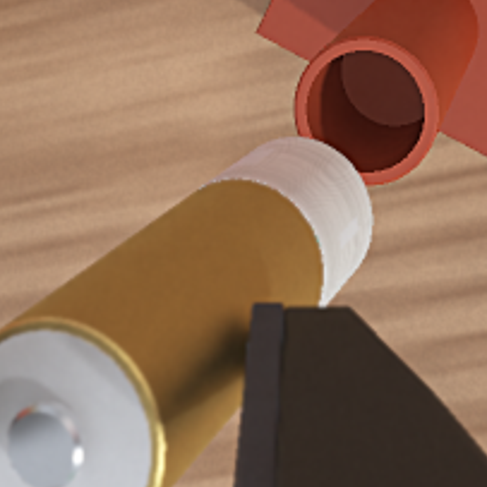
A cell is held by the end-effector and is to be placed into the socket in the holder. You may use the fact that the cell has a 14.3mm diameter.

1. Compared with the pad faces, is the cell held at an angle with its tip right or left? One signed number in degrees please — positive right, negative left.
17
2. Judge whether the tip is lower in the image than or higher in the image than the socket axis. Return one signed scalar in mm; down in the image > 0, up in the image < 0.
0
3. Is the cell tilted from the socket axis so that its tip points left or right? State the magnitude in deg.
right, 6°
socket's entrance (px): (365, 111)
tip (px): (299, 213)
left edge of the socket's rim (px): (306, 109)
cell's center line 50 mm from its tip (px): (51, 441)
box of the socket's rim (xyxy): [306, 50, 424, 172]
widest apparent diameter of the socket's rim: 123 px
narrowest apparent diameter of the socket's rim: 117 px
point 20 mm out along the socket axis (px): (338, 148)
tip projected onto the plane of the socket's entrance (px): (369, 113)
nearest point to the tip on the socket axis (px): (293, 210)
